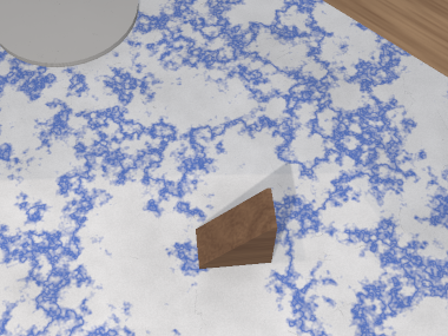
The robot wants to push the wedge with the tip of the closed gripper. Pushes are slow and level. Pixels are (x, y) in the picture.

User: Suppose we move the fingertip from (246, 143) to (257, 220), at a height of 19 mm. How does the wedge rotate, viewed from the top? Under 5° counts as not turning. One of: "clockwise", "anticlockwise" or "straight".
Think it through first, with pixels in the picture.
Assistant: In the picture, it goes mostly down.
The center of mass is at (244, 234). Projected to the push's height, it's at (244, 229).
The push's line passes right of the center of mass.
Pushing down, right of the center of mass, turns it clockwise.
Answer: clockwise
